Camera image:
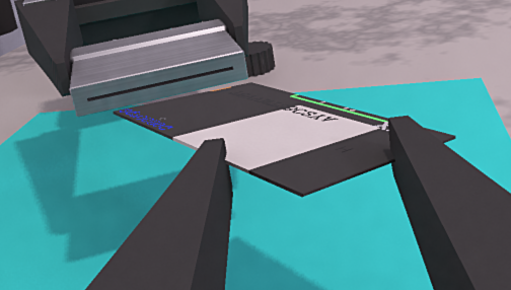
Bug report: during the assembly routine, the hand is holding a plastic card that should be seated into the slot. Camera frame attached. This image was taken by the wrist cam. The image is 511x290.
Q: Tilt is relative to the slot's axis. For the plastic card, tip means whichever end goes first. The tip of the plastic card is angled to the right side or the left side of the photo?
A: It is angled to the left side.
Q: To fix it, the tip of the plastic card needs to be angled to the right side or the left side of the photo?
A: It needs to be angled to the right side.
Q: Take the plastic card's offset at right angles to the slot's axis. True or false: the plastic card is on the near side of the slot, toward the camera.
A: True
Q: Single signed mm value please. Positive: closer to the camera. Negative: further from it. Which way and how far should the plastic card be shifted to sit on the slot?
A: -0.9
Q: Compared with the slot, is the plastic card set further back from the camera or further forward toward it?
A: Further forward
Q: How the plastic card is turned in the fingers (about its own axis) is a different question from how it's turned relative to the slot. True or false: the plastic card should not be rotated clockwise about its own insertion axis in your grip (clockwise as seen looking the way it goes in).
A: True
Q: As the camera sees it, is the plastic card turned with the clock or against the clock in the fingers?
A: with
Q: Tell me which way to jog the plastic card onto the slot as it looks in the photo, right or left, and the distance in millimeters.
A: Left, 6.6 millimeters
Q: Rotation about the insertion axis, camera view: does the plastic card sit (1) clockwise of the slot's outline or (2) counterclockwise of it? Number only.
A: 1
